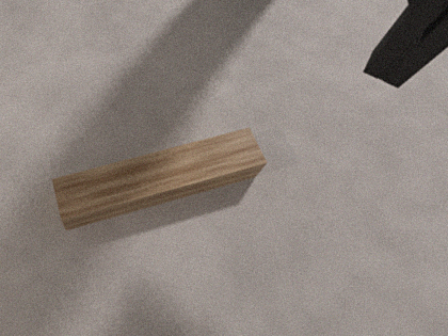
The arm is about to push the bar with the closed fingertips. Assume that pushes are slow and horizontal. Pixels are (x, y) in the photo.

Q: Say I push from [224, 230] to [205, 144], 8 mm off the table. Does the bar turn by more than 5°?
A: Yes.
